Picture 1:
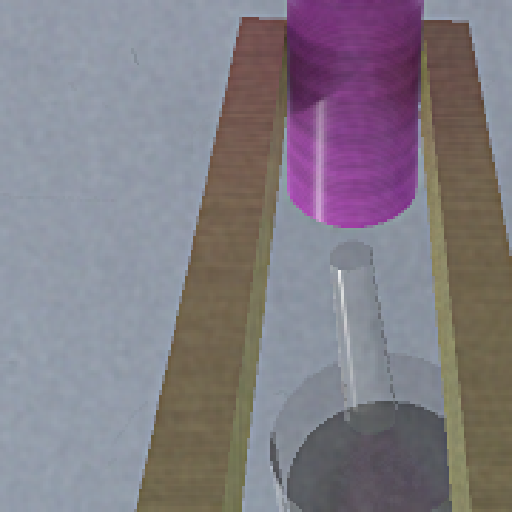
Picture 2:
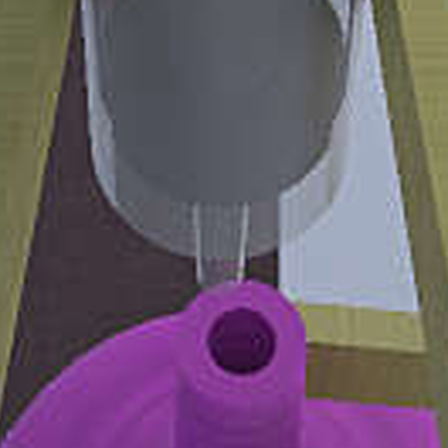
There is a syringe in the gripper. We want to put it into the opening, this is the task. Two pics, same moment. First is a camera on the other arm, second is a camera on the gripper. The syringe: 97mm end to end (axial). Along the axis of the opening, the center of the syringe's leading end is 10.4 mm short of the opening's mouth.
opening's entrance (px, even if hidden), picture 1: [352, 183]
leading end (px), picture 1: [350, 255]
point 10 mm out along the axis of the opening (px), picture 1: [350, 268]
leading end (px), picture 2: [219, 271]
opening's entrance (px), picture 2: [242, 341]
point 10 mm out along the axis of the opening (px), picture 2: [245, 275]
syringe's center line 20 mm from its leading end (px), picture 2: [221, 152]
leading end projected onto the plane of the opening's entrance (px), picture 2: [217, 340]
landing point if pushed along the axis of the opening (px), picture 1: [351, 167]
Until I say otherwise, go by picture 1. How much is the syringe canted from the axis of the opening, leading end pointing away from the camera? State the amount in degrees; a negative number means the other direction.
-1
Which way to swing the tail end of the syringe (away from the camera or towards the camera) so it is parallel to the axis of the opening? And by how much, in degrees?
1 degree towards
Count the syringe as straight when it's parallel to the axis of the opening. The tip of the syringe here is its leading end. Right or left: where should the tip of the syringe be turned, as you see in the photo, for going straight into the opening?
right
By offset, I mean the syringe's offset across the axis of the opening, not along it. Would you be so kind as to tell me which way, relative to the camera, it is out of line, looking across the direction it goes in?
Away from the camera
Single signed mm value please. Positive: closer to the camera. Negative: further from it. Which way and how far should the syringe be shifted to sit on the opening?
2
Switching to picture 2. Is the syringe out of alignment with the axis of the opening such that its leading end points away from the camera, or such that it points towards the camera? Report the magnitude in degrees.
7 degrees away
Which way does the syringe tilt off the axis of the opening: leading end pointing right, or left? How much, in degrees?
0 degrees
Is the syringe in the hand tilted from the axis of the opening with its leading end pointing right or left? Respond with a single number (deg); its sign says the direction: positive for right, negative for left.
0
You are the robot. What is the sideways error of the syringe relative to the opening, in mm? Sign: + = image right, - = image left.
-2 mm
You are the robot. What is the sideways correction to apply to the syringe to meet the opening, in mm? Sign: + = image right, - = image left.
+2 mm
